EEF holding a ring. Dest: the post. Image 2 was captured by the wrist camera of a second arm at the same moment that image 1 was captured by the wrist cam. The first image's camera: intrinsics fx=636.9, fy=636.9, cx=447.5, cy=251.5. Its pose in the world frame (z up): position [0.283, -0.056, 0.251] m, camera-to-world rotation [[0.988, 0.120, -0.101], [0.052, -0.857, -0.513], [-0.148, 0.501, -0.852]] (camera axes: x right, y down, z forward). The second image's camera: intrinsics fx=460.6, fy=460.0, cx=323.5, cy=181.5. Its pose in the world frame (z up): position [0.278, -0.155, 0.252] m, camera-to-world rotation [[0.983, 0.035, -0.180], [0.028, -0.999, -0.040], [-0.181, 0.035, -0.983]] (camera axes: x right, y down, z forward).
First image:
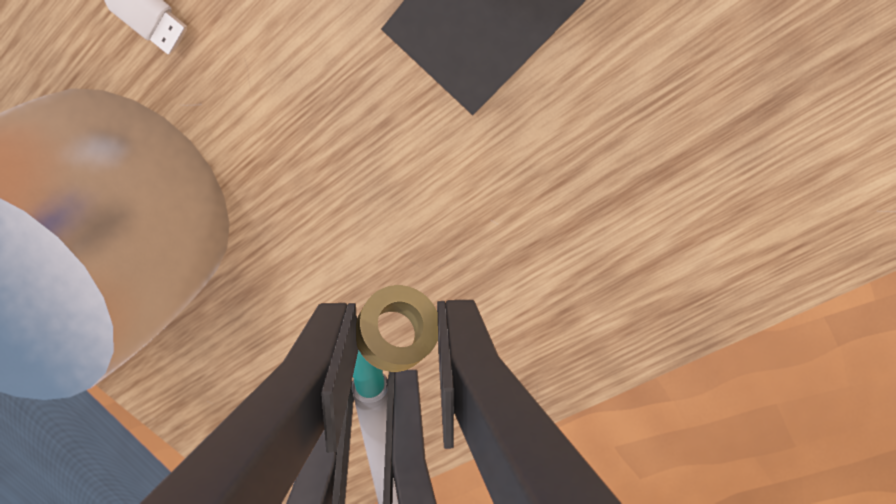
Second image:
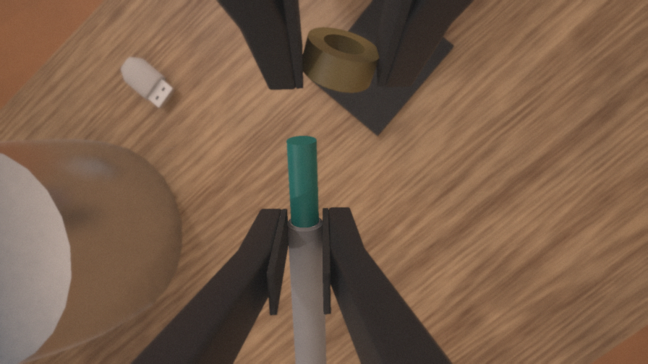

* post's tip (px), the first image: [361, 339]
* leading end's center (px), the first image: [392, 333]
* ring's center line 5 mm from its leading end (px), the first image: [398, 326]
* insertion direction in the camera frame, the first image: [-0.01, 0.62, 0.79]
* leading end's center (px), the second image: [335, 74]
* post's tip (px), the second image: [301, 140]
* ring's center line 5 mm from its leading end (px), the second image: [341, 53]
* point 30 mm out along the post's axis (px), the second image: [296, 12]
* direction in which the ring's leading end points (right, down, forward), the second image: [-0.26, 0.75, 0.61]
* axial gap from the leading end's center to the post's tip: 17.7 mm
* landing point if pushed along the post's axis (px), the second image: [336, 151]
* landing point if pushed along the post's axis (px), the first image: [397, 374]
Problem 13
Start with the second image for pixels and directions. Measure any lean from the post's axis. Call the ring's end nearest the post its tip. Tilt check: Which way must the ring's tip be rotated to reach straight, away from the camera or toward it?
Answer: The tip must be rotated 16° toward the camera.
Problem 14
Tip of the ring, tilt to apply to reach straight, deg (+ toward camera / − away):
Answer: 16°
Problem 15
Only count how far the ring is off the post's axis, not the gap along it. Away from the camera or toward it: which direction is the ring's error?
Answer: Toward the camera.
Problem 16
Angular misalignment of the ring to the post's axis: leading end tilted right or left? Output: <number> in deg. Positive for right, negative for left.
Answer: -16
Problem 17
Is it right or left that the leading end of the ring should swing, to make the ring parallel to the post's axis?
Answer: right
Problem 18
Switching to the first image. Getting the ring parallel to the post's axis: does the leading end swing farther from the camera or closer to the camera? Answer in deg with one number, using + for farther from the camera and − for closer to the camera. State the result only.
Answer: -18
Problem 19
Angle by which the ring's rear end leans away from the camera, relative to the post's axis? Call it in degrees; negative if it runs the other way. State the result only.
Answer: -18
